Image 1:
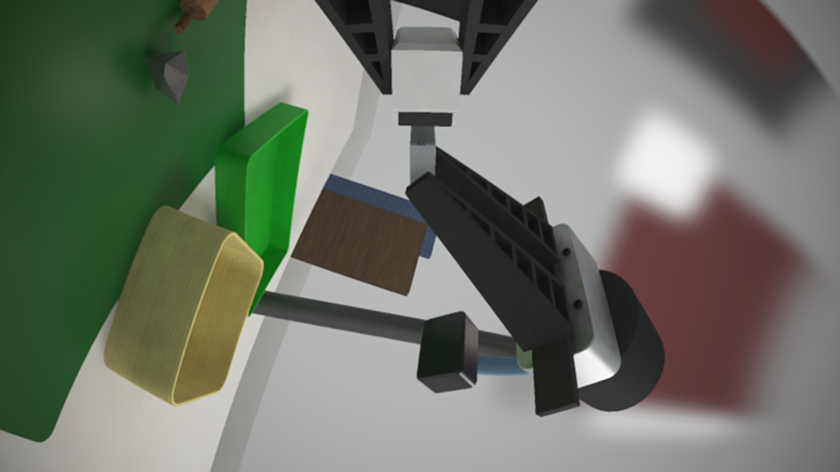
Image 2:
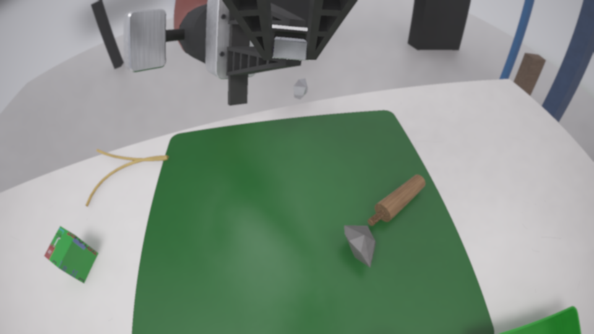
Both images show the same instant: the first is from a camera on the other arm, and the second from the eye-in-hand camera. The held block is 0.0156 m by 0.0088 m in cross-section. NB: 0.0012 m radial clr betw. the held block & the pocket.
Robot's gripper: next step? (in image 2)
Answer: It's lined up and straight, so push it straight in.
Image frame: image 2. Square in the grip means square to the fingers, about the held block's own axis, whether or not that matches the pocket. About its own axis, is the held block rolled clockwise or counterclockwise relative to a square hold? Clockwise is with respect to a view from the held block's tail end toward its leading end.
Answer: clockwise
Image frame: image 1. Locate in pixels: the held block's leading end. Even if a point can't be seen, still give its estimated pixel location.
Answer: [422, 133]
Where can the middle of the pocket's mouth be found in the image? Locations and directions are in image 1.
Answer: [424, 111]
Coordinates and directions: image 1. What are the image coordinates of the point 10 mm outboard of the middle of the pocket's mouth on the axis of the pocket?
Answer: [424, 136]
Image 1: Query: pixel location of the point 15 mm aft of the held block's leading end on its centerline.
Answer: [422, 168]
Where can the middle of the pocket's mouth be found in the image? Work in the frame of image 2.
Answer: [289, 43]
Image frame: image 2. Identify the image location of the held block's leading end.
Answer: [289, 46]
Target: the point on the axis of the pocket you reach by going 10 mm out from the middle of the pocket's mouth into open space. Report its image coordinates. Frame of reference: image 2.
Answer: [289, 45]
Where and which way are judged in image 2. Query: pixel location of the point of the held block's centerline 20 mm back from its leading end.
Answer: [289, 49]
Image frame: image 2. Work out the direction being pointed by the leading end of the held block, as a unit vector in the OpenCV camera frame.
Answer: [-0.04, -0.53, 0.85]
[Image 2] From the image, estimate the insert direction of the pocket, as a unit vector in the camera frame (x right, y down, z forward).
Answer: [-0.05, -0.53, 0.85]
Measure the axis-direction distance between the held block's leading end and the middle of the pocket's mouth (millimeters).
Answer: 9 mm
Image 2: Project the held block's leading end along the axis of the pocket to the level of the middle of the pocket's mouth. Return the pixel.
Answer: [289, 44]
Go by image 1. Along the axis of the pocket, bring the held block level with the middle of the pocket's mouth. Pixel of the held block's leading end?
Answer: [423, 111]
